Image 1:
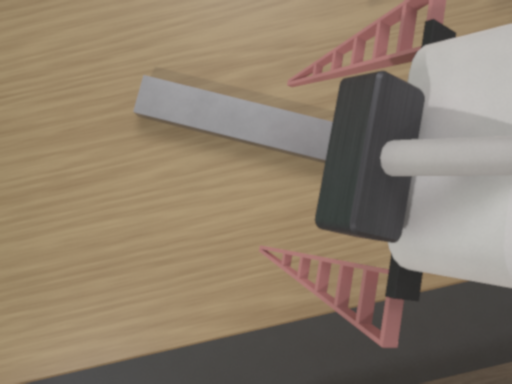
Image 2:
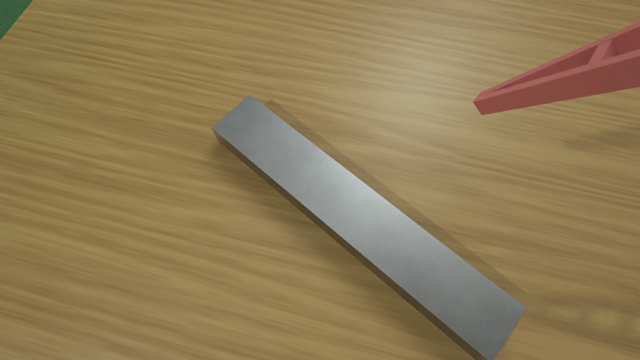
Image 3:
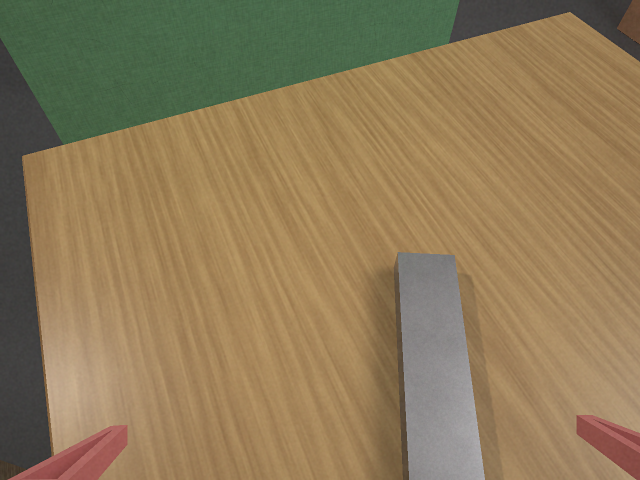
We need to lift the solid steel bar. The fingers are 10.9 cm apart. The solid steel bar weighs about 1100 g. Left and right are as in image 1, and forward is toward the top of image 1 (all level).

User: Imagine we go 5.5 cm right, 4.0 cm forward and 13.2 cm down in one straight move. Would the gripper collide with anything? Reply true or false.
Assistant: false
